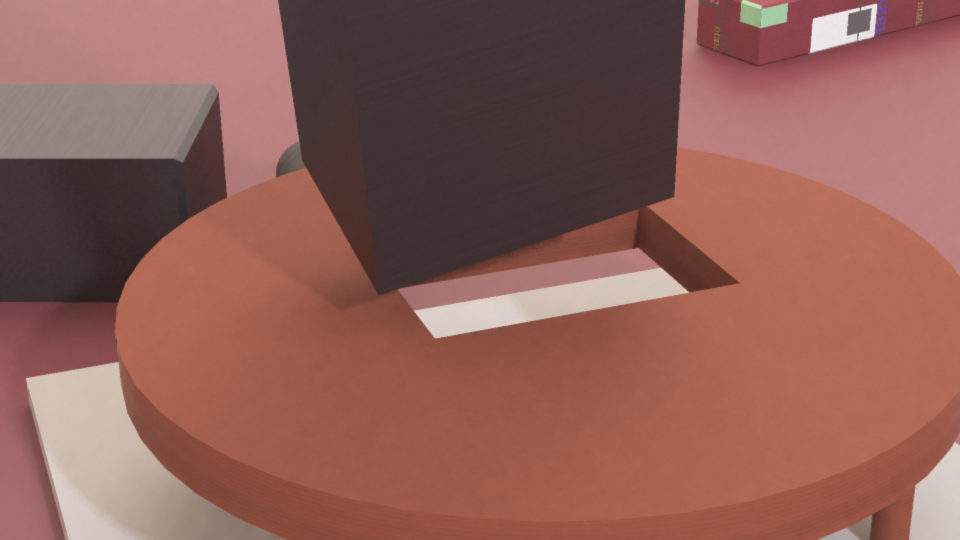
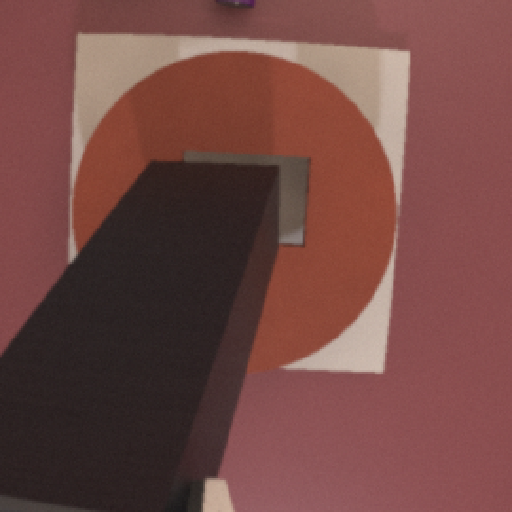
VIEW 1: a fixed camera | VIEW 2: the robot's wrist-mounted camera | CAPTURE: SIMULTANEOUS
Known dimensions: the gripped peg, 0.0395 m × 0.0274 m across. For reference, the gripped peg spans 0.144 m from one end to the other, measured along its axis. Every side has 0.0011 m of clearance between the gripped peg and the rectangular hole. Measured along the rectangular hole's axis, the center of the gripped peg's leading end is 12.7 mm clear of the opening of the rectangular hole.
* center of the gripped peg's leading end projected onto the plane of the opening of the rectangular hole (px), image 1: (485,275)
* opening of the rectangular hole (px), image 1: (546,263)

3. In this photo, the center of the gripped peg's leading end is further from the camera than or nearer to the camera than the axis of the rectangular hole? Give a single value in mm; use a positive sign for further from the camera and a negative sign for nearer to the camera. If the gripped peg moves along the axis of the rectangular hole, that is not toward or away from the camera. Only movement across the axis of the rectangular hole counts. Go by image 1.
-3.7
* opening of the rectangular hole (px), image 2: (244,199)
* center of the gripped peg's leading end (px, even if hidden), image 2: (216,203)
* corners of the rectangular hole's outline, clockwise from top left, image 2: (182,150), (310,157), (304,247), (178,240)
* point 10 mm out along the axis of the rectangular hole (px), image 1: (547,193)
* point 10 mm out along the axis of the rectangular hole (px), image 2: (244,202)

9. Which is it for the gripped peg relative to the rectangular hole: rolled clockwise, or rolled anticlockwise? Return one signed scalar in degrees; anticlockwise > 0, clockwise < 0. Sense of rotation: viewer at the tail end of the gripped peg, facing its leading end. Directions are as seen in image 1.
+3

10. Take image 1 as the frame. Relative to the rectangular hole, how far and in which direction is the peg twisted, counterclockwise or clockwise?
It's twisted 3° counterclockwise.

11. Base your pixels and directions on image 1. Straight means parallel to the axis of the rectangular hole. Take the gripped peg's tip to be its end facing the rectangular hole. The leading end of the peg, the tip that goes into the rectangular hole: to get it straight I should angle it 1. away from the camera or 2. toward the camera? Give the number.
2

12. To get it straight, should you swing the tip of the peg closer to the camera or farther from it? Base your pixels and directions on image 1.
closer
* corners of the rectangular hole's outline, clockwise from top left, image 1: (363,244), (640,200), (740,283), (435,338)

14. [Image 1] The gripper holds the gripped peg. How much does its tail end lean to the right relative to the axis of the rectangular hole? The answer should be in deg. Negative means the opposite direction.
-1

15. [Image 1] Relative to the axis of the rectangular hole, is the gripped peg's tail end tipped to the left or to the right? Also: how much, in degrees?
1 degree left
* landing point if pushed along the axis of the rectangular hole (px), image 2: (217,199)
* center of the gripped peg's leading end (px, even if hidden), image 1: (485,185)
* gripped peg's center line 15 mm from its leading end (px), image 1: (480,92)
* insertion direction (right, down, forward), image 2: [0.01, -0.19, 0.98]
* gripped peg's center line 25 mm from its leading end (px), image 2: (199,237)

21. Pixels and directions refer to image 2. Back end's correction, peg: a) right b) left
a

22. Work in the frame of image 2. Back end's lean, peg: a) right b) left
b
